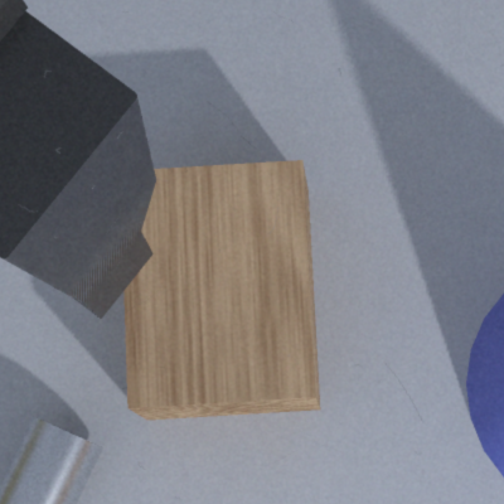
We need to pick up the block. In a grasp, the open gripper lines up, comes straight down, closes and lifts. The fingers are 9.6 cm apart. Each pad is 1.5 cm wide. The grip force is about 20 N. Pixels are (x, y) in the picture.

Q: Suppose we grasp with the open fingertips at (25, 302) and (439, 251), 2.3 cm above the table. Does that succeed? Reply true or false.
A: true
